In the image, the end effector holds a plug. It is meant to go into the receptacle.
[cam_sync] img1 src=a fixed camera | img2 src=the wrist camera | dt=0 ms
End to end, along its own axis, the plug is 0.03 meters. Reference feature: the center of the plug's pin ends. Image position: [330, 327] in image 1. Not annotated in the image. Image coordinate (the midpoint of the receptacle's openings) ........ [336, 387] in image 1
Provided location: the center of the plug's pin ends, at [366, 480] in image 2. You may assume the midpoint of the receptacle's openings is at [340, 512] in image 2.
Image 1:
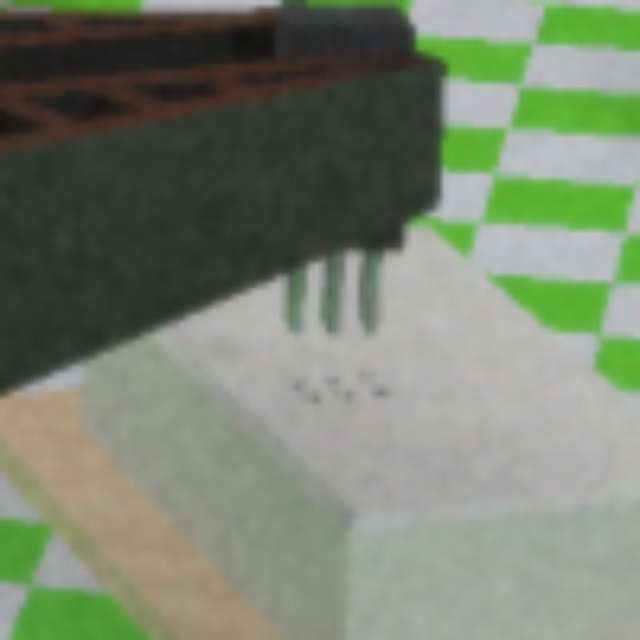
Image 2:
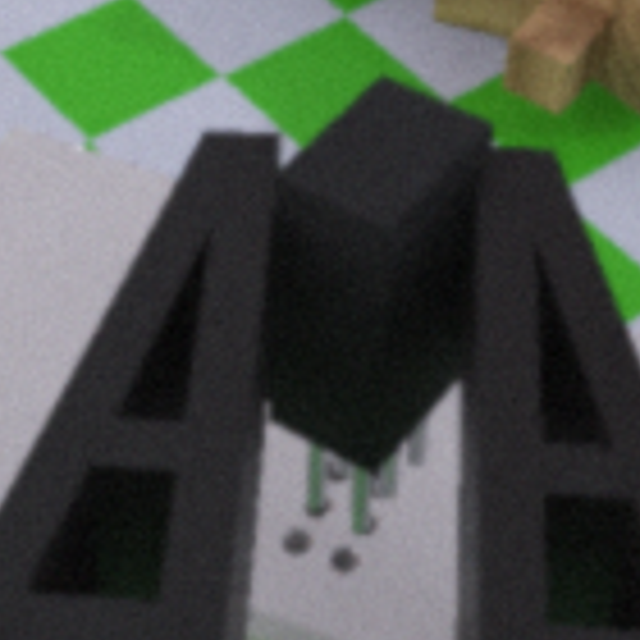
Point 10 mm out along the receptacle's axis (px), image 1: [339, 284]
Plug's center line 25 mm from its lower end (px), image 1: [343, 62]
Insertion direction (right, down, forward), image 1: [-0.01, 0.99, 0.14]
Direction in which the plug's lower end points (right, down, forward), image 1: [-0.04, 1.00, 0.09]
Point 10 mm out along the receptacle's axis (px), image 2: [348, 422]
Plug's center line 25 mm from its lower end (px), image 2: [382, 204]
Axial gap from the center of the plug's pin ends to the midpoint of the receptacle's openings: 6.8 mm
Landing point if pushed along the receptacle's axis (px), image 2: [359, 540]
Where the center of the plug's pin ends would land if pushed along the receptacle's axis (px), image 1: [329, 397]

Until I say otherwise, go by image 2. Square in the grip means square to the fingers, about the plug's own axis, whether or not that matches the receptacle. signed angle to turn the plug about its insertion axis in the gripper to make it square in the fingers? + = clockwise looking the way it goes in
-31°

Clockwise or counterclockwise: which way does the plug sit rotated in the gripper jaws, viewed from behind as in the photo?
Clockwise

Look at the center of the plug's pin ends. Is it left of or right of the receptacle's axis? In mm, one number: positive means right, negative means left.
1.5

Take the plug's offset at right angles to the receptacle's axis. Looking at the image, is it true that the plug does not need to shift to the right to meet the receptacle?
Yes

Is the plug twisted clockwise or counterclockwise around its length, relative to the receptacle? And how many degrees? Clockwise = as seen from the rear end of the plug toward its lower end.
Clockwise, 12 deg

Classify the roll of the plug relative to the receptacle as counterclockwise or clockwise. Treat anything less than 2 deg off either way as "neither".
Clockwise

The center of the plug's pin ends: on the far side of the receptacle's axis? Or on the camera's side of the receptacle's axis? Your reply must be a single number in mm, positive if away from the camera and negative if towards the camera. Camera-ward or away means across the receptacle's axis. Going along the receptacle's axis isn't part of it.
-2.2

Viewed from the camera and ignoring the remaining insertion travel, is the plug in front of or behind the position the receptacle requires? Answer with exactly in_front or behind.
in_front

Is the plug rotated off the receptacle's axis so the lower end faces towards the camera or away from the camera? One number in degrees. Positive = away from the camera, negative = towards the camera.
-3

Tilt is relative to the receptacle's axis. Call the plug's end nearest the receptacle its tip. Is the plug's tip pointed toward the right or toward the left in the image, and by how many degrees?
Toward the right, 2°
